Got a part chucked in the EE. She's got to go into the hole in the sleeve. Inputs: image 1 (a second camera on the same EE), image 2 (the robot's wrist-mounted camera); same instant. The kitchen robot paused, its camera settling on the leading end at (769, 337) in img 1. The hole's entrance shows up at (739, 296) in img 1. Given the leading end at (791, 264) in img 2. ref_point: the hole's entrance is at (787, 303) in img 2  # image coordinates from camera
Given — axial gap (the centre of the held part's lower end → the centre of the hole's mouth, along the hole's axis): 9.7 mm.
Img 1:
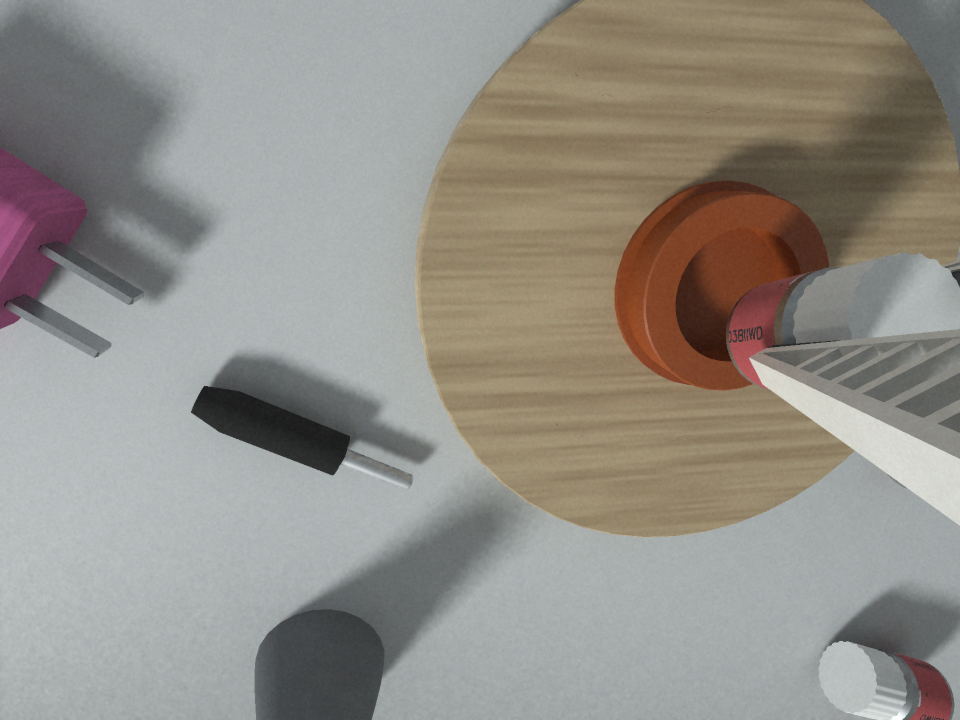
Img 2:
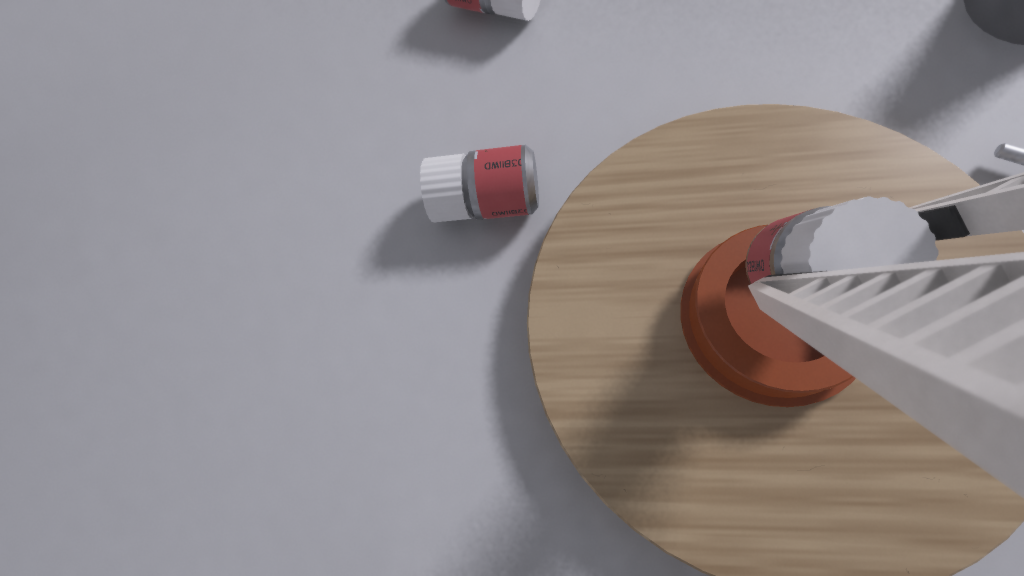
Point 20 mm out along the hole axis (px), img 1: (803, 319)
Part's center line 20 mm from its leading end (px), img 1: (844, 328)
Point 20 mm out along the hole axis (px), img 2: (821, 274)
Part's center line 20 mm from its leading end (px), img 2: (834, 260)
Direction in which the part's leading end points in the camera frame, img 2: [0.12, -0.01, 0.99]
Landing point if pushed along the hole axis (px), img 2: (777, 278)
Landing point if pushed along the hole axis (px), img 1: (741, 325)

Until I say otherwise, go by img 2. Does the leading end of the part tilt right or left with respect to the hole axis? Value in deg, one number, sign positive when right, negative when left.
-1

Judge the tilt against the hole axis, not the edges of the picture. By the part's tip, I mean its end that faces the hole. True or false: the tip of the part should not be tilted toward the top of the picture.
True

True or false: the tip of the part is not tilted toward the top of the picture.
False

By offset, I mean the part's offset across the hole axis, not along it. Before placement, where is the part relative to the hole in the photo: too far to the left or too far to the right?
It's too far to the left.

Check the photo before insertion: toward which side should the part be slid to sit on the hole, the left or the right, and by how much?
The right, 1.4 mm

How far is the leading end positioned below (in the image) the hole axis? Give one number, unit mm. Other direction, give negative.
-6.2
